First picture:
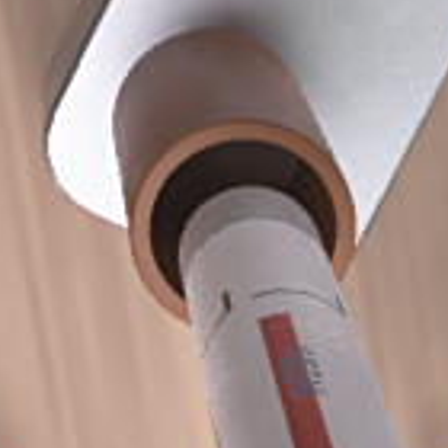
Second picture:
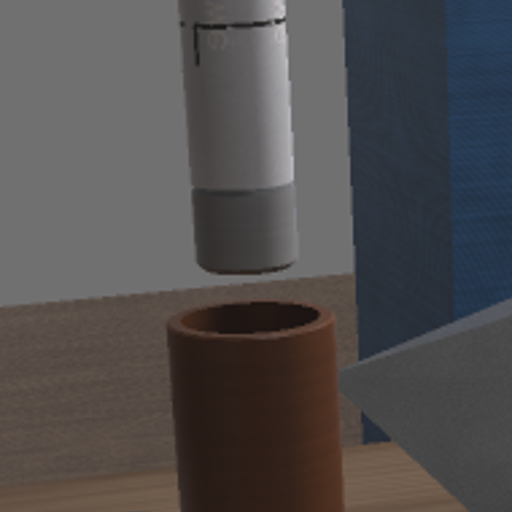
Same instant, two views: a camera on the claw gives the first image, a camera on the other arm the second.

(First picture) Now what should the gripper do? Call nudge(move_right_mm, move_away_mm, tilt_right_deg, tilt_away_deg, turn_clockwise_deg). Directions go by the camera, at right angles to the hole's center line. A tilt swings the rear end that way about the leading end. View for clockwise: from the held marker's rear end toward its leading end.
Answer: nudge(0.1, 0.0, 0, 0, 0)
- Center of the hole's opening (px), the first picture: (243, 230)
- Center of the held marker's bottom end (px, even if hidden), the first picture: (249, 252)
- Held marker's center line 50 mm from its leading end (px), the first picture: (301, 426)
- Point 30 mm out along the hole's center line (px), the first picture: (271, 320)
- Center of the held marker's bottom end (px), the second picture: (247, 265)
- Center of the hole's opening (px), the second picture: (250, 317)
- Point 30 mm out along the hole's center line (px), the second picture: (237, 114)
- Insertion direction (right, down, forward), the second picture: [0.03, 0.94, 0.35]
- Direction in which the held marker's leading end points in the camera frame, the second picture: [0.03, 0.93, 0.36]
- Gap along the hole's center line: 7.8 mm
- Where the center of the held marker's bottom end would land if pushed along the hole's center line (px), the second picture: (250, 317)
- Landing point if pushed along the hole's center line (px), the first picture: (242, 230)

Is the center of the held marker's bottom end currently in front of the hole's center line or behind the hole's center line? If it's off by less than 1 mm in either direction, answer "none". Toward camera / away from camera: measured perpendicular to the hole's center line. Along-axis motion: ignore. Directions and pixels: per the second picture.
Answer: none

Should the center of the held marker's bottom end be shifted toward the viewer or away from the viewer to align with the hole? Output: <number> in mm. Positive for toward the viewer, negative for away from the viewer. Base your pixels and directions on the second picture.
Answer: -0.1

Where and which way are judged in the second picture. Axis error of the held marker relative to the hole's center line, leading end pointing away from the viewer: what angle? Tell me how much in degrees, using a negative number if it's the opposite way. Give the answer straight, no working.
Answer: 0
